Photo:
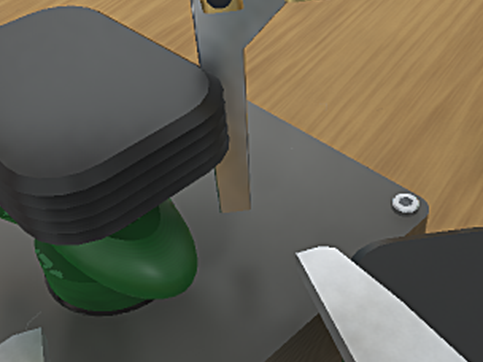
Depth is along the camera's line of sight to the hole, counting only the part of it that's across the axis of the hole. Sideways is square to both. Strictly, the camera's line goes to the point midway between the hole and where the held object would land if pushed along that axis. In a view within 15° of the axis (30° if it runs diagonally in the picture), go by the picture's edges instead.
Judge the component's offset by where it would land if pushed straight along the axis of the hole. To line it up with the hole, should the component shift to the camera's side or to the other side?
the other side
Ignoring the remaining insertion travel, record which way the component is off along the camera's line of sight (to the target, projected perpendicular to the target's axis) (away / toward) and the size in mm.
Toward, 1.4 mm
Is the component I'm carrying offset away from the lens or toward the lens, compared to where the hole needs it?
It's offset toward the lens.
